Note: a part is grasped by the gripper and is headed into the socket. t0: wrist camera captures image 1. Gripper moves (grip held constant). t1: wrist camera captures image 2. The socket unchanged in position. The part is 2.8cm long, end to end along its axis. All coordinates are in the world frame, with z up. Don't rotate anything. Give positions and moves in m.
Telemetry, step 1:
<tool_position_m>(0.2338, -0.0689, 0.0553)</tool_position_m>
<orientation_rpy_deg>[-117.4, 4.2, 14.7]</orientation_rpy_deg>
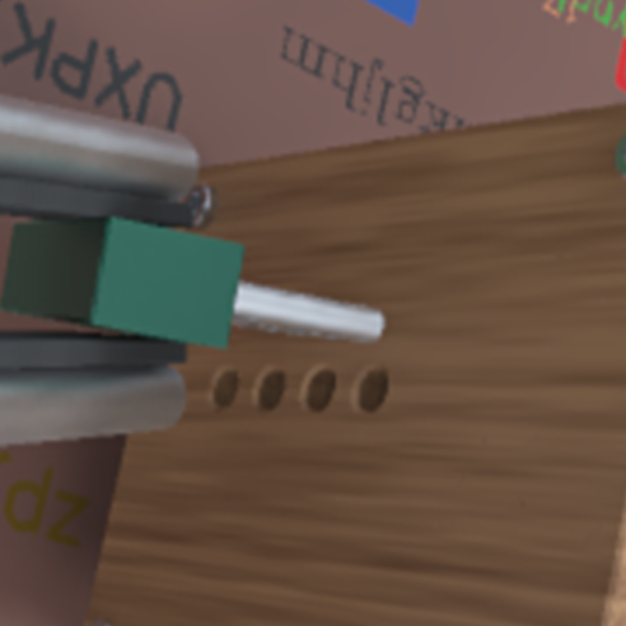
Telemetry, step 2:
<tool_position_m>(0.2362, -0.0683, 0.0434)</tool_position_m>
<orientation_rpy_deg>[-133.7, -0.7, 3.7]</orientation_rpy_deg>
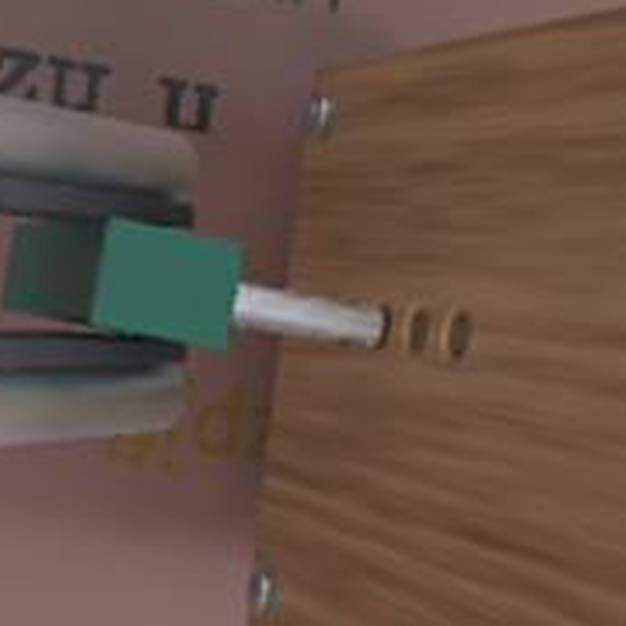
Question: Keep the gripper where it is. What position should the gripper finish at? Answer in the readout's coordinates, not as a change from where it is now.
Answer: (0.2362, -0.0683, 0.0434)

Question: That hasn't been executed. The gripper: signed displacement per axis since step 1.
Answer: (0.0024, 0.0006, -0.0119)
